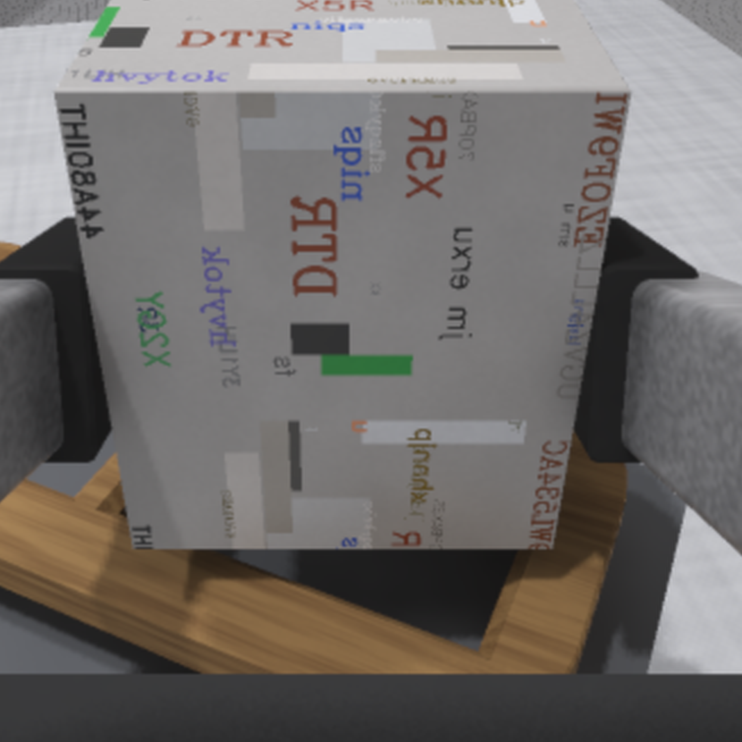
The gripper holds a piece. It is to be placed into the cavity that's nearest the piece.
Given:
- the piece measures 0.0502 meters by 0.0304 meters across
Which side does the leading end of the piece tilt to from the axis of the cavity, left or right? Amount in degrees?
0 degrees
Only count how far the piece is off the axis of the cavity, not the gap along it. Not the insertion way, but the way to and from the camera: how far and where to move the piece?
2 mm farther from the camera
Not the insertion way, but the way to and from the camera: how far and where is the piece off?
2 mm too close to the camera
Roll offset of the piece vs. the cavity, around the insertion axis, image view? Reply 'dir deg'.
ccw 25
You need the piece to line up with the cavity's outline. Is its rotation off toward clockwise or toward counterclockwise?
It's off toward counterclockwise.
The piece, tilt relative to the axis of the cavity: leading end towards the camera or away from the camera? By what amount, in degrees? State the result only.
Towards, 1 degree
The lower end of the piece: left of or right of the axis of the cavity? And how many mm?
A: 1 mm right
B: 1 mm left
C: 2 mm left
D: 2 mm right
A
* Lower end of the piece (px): [342, 461]
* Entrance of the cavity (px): [337, 483]
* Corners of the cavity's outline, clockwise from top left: [233, 367], [550, 464], [479, 641], [116, 504]
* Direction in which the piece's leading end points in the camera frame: [0.00, 0.83, 0.56]
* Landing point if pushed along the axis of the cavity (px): [342, 497]
